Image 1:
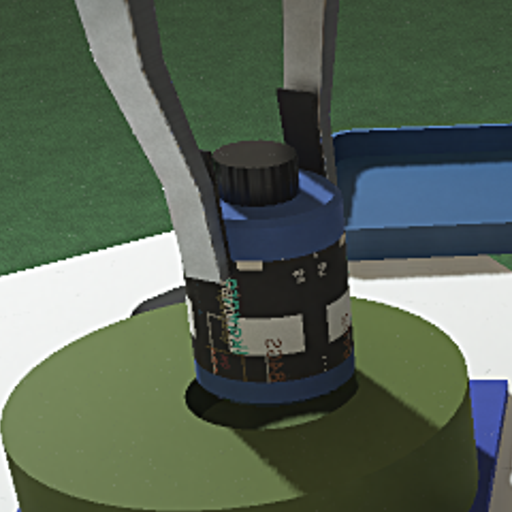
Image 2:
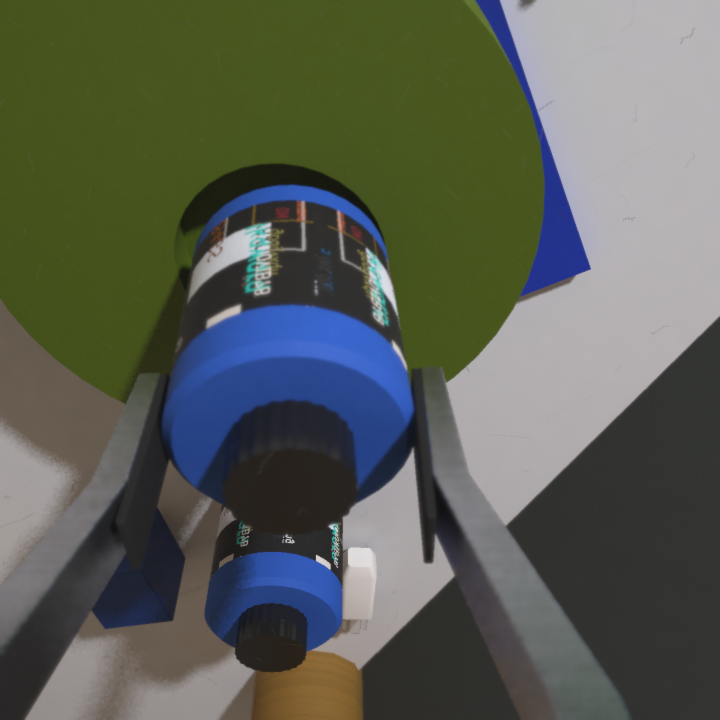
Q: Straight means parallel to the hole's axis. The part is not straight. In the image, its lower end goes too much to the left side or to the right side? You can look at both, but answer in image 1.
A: left
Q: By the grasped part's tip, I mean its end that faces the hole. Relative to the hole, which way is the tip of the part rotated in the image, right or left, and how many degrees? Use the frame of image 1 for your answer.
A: Left, 3 degrees
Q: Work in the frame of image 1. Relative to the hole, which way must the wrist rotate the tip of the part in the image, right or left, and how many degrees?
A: Right, 3 degrees
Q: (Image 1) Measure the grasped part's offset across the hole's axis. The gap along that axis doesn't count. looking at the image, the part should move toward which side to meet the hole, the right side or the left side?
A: the left side
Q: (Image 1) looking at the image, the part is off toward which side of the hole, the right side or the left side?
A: the right side
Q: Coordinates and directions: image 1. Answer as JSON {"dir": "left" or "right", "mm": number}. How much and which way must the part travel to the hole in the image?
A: {"dir": "left", "mm": 2}
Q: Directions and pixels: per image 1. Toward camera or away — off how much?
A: 2 mm away from the camera.
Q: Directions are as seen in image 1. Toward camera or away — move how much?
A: 2 mm toward the camera.
